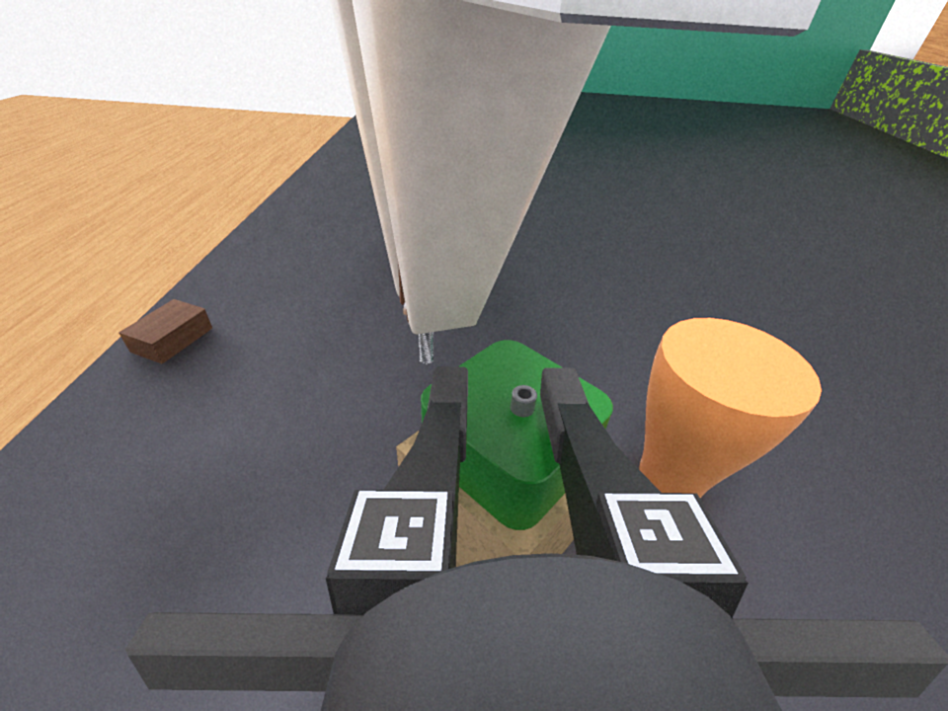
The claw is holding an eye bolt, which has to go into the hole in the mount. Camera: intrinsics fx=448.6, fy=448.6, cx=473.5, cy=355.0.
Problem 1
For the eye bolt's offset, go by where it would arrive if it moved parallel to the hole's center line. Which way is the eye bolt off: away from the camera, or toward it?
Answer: toward

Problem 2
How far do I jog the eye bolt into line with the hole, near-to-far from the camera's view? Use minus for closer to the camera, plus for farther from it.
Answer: +2 mm

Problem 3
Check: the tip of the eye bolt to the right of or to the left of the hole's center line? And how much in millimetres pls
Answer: 30 mm left

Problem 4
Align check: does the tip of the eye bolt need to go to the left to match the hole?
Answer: No
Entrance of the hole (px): (524, 393)
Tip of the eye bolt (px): (426, 359)
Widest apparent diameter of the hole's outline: 14 px
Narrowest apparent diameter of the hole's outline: 10 px
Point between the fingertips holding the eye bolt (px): (434, 308)
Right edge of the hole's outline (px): (532, 393)
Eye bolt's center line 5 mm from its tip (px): (426, 346)
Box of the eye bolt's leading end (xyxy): [419, 355, 433, 364]
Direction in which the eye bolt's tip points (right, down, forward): [-0.05, 0.76, 0.65]
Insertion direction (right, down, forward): [-0.05, 0.76, 0.65]
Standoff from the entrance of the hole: 13 mm
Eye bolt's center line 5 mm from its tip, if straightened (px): (426, 346)
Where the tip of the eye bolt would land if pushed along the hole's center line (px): (427, 391)
